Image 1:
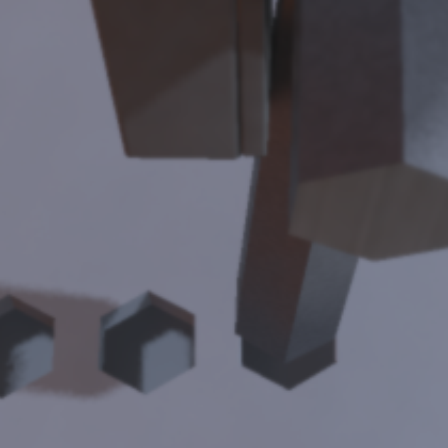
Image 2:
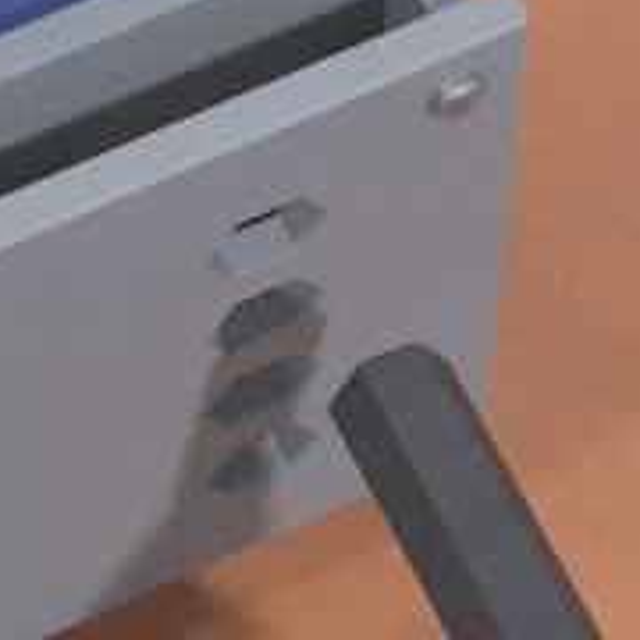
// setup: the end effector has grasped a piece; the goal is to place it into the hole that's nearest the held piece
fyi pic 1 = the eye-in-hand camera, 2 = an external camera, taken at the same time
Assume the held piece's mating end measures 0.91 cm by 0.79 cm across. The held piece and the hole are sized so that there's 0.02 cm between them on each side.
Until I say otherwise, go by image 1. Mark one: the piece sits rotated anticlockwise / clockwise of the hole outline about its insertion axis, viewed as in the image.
clockwise

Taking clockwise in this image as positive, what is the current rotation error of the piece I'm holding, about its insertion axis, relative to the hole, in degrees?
+3°

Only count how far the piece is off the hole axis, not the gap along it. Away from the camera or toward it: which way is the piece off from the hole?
toward

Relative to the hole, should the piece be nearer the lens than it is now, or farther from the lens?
Farther

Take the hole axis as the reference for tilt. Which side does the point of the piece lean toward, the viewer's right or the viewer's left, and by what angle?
The viewer's left, 5°

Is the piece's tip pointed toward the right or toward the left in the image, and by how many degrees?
Toward the left, 5°

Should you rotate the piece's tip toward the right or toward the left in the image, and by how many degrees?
Toward the right, 5°
